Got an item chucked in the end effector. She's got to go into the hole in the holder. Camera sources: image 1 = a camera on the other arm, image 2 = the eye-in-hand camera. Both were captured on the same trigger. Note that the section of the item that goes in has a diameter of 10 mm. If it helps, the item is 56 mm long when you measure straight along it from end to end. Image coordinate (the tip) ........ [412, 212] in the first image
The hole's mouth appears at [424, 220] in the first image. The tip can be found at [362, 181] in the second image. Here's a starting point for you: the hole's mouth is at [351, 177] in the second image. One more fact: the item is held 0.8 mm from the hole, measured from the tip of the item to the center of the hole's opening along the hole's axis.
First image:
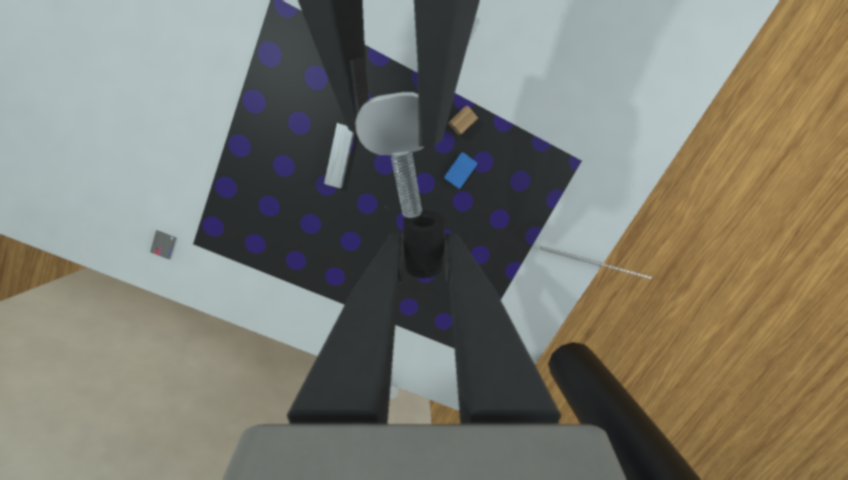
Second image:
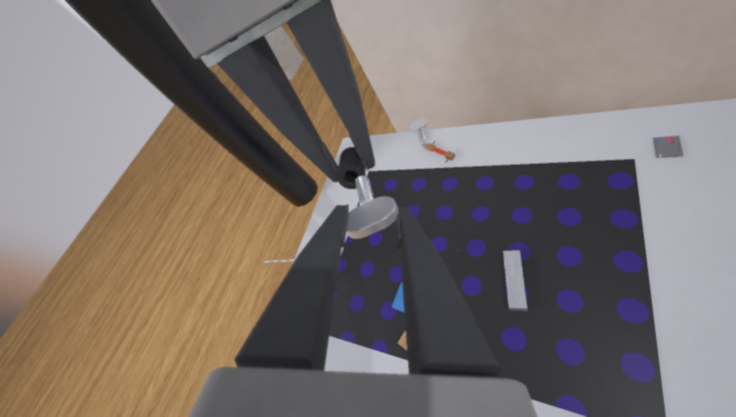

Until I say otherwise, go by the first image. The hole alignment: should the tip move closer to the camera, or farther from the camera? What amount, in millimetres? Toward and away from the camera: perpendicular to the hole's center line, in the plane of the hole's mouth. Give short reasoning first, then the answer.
The first image: tip at [412, 212], hole at [424, 220]
The second image: tip at [362, 181], hole at [351, 177]
Let g be the gap along the axis, d the offset away from the first image's camera, and s the offset to the right in the first image
s ≈ -5.8 mm
In the first image it looks 3.7 mm out along the axis: 0.86 g + 0.51 d + 0.01 s = 3.7
In the second image it looks 8.1 mm across the axis (right is positive): 0.53 d - 0.85 s = 8.1
Solving: g = 0.8 mm, d = 6.0 mm
Answer: Closer, 6.0 mm

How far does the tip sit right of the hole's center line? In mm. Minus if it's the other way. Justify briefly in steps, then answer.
Tip at [412, 212], hole at [424, 220]
Gap along the axis ≈ 0.8 mm
Pushed straight in, it lands at [412, 214]
Its miss has a component of 11.6 px left
Scale that way ≈ 2.01 px/mm
Offset = 11.6 / 2.01 = 5.8 mm
Answer: -5.8

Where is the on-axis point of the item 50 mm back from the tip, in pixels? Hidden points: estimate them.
[393, 111]

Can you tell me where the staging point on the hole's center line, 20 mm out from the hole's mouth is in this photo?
[424, 182]

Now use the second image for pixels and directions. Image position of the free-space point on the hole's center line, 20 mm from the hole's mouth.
[350, 193]

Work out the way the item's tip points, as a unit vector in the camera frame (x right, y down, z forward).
[-0.12, -0.54, 0.83]

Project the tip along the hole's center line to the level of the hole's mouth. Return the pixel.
[362, 181]

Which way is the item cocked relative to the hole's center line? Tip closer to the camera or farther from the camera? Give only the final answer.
Farther

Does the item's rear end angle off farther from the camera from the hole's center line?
No

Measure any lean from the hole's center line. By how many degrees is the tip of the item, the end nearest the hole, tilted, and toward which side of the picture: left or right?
7° to the left

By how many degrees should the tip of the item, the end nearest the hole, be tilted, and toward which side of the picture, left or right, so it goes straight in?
7° to the right
